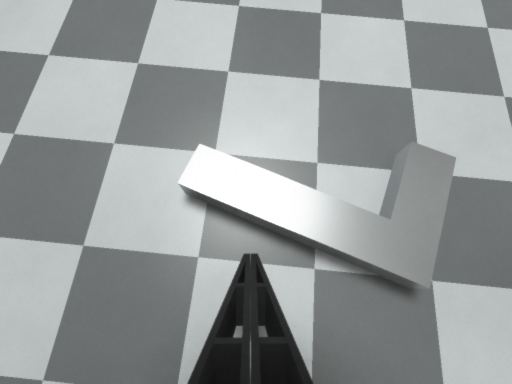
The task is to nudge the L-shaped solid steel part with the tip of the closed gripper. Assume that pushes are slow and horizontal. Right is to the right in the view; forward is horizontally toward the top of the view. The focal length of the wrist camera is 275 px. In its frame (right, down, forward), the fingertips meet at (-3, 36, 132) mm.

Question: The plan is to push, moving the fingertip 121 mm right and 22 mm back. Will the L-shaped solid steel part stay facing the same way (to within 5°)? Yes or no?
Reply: Yes

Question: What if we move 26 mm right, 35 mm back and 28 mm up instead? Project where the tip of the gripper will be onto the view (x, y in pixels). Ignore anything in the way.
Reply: (326, 368)

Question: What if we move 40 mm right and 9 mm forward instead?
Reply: (330, 249)
